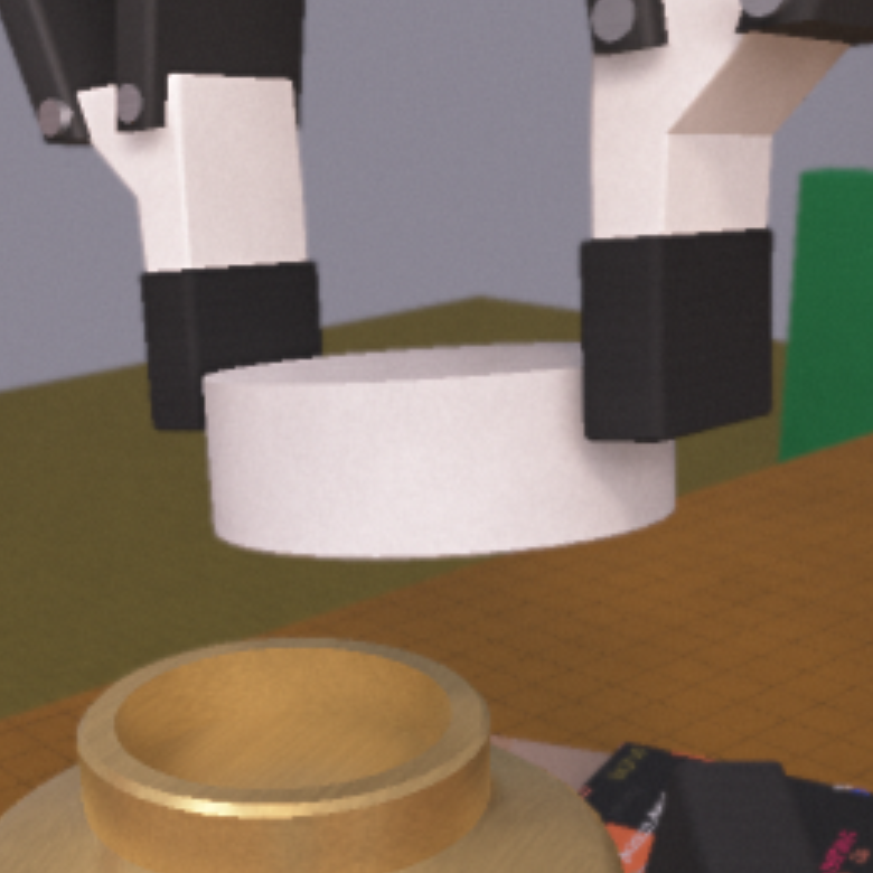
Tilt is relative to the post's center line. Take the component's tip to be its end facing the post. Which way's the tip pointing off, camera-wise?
Toward the camera.

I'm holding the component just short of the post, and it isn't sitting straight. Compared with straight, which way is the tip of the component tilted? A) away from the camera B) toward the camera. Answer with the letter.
B

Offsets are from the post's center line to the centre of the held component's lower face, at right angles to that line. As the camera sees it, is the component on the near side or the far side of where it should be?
the far side

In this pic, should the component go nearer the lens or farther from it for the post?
Nearer

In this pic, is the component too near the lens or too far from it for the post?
Too far

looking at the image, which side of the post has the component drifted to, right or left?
right

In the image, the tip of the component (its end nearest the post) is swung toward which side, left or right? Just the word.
right
